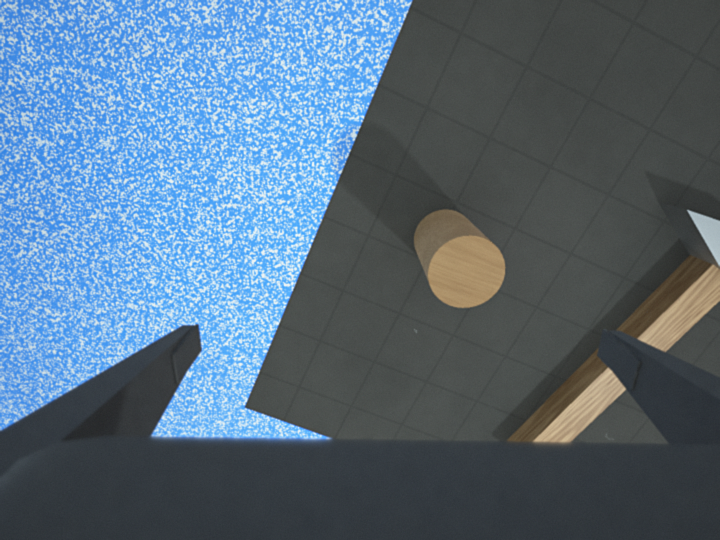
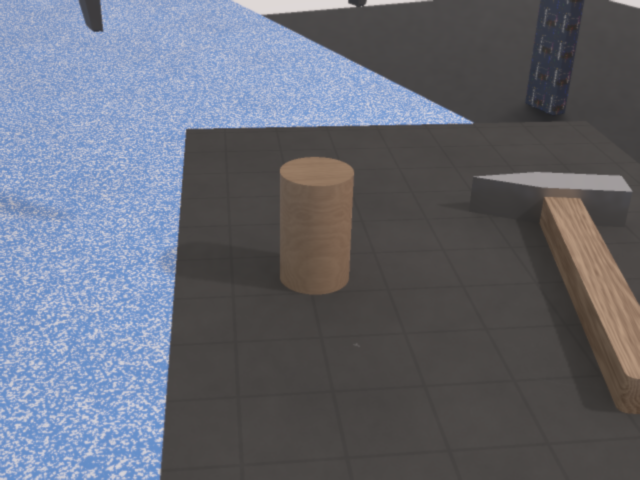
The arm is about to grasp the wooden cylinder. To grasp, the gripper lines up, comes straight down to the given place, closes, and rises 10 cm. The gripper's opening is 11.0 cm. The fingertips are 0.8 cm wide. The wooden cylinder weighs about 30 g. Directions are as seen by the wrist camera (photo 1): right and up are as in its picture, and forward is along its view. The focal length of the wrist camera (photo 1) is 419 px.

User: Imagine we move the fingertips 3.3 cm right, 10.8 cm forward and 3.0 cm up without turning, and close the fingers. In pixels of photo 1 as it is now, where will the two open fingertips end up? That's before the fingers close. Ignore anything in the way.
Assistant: (339, 249) and (545, 251)

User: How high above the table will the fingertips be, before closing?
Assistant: 1.6 cm

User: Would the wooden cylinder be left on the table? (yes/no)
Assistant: no
